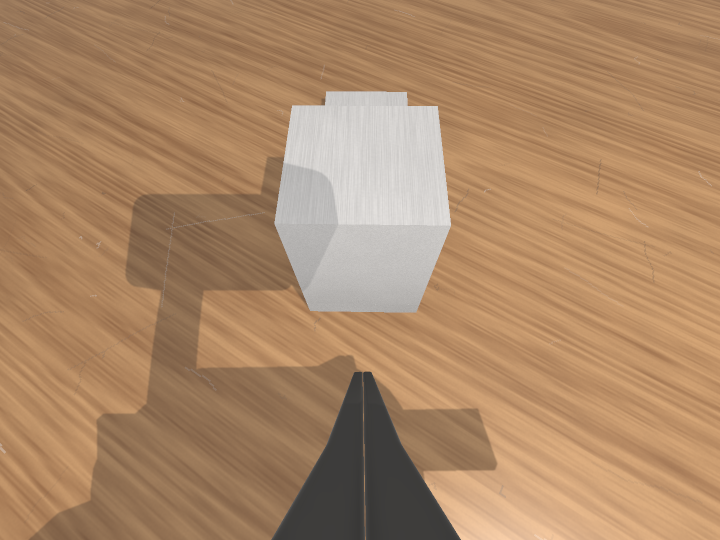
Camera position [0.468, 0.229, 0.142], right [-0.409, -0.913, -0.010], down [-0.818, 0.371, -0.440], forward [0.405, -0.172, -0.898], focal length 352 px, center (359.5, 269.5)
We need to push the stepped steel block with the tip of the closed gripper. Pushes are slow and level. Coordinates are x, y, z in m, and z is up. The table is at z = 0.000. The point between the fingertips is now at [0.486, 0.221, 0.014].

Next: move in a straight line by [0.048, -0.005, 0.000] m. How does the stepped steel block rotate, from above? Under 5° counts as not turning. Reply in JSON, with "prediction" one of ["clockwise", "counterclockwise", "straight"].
{"prediction": "clockwise"}

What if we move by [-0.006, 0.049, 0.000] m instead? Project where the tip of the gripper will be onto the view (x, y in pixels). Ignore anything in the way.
[231, 465]

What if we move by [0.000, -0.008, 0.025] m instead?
[388, 355]
